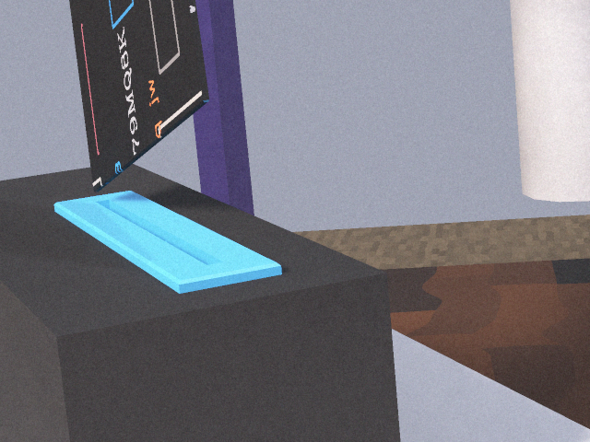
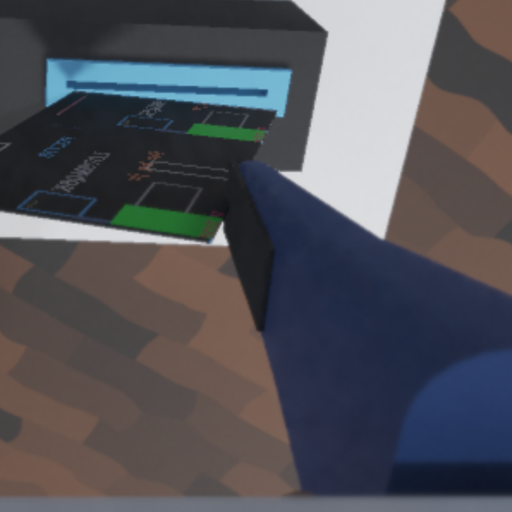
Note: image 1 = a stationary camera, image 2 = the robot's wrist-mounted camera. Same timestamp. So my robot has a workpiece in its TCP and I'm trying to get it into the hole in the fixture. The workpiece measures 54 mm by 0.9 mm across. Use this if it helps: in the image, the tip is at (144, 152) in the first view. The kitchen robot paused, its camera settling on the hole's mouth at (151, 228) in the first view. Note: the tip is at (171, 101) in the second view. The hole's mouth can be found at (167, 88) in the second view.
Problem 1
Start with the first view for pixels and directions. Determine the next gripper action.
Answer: Swing the workpiece's tail end 20° toward the viewer, pivoting on its tip. Twist it 3° clockwise, as seen from its tail end. Then push it straight in.
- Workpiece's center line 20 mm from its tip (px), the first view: (126, 17)
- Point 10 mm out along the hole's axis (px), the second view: (170, 100)
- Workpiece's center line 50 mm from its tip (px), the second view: (114, 155)
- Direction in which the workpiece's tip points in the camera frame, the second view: [0.34, -0.36, 0.87]
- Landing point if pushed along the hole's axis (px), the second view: (167, 88)
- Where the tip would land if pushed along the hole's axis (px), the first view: (153, 228)
